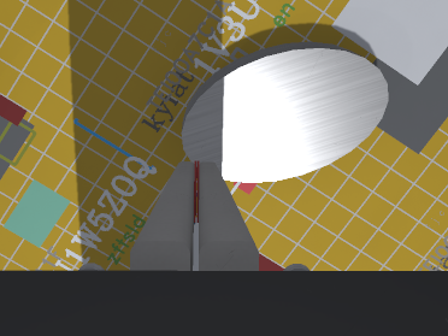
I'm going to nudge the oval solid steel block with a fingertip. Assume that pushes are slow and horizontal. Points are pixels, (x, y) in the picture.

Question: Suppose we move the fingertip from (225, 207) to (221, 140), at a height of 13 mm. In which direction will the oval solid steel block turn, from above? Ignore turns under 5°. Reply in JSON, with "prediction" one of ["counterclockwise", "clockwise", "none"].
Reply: {"prediction": "clockwise"}

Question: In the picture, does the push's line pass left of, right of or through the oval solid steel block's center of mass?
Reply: Left of it

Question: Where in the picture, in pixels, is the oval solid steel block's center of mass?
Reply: (280, 110)

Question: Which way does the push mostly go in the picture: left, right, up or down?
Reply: up
